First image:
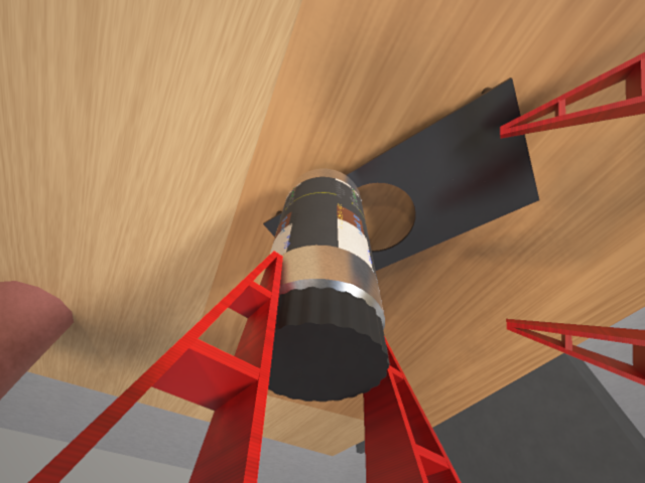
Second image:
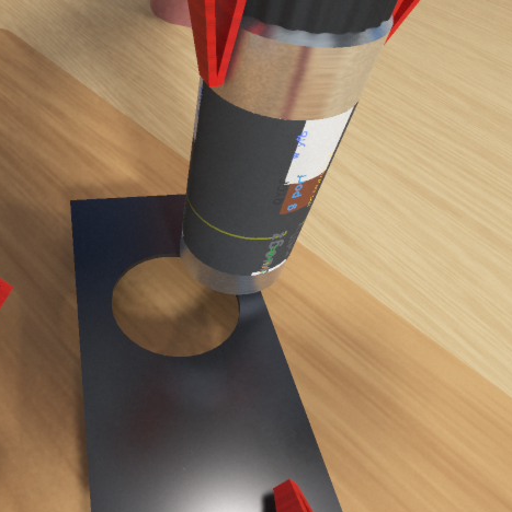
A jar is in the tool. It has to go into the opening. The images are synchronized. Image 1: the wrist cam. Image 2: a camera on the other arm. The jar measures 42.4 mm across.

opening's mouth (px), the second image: (176, 300)
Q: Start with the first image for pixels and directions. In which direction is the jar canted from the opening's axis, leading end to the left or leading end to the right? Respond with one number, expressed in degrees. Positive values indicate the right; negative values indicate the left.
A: -1.2
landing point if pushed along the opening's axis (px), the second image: (230, 257)
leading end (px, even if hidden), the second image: (231, 256)
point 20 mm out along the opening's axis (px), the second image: (181, 264)
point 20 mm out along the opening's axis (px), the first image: (378, 239)
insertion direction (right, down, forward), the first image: [0.04, -0.58, 0.81]
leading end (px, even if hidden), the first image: (323, 202)
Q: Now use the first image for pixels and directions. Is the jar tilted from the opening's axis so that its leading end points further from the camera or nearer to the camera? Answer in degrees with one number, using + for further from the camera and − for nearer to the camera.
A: -0.5
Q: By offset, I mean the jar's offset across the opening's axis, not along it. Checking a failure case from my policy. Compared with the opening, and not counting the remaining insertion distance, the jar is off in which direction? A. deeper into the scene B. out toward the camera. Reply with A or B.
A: B
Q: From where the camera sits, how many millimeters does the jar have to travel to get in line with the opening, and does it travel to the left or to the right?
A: 29.1 mm, to the right
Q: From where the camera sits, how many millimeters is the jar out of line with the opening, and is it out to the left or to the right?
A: 29.1 mm, to the left
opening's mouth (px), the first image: (374, 220)
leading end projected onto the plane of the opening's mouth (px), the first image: (323, 202)
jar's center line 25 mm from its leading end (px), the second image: (244, 208)
